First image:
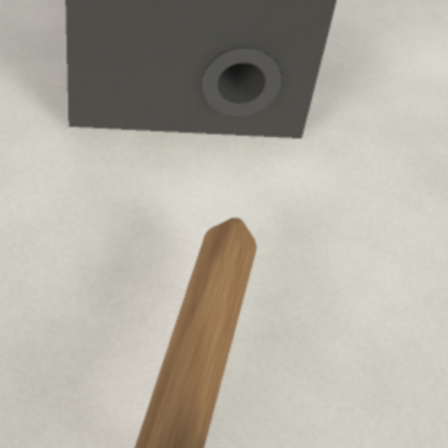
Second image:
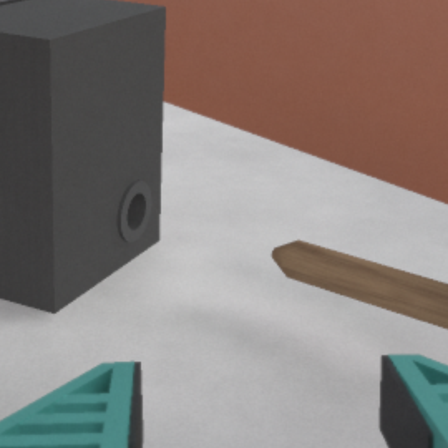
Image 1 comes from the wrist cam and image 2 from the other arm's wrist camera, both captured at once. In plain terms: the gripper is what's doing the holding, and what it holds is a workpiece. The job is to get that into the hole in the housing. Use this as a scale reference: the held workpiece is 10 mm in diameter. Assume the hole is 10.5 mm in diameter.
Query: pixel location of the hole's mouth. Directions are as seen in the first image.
(241, 83)
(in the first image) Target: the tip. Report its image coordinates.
(235, 223)
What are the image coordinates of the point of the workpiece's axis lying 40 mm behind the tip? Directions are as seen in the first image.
(188, 384)
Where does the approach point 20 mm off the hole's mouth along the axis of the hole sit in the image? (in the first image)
(244, 141)
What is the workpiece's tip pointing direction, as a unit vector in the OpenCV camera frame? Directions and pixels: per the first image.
[0.30, -0.74, 0.61]
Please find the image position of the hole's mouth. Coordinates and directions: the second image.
(136, 211)
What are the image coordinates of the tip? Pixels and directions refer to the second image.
(275, 253)
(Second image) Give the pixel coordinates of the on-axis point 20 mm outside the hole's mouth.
(202, 226)
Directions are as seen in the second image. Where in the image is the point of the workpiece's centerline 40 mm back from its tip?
(416, 296)
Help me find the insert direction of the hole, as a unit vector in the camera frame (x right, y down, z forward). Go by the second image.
[-0.89, -0.20, 0.40]
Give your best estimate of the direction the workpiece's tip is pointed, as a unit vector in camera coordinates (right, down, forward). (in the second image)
[-0.77, -0.24, 0.59]
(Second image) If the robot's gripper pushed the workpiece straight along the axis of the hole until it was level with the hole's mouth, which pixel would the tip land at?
(132, 220)
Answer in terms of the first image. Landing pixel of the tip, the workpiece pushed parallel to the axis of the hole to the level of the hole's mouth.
(230, 90)
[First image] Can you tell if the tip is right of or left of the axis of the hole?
left
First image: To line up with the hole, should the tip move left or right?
right
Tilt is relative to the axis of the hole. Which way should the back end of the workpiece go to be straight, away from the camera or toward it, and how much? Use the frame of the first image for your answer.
Away from the camera, 4 degrees.
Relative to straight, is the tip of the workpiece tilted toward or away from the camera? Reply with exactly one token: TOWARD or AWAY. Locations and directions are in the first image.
AWAY
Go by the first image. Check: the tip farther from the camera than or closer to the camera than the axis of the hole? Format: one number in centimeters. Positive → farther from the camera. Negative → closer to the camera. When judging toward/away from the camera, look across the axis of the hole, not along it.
0.2
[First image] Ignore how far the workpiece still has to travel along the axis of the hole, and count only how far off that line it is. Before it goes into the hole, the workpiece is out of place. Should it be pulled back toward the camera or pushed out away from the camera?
Pulled back
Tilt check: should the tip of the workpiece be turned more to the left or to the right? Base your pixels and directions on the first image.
left
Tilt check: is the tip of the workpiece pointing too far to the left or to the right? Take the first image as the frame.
right
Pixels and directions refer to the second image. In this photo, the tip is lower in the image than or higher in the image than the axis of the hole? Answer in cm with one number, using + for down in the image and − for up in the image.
0.3
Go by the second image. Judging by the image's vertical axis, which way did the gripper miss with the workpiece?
Down
